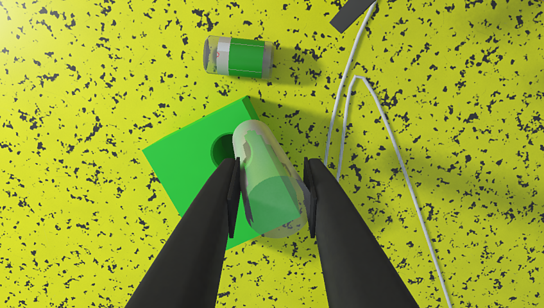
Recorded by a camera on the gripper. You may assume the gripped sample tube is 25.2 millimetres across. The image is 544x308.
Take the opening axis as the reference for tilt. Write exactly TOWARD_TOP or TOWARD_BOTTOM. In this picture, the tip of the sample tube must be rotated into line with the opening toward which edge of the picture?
TOWARD_BOTTOM

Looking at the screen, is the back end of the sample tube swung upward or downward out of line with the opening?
downward

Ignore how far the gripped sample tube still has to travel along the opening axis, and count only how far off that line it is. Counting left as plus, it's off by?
-14.8 mm

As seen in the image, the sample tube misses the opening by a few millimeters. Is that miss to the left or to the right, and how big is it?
To the right, 14.8 mm

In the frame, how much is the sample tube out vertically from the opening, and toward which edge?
12.3 mm, toward the top edge

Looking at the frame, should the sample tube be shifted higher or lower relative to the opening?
Lower

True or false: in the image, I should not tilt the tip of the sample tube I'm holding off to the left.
True
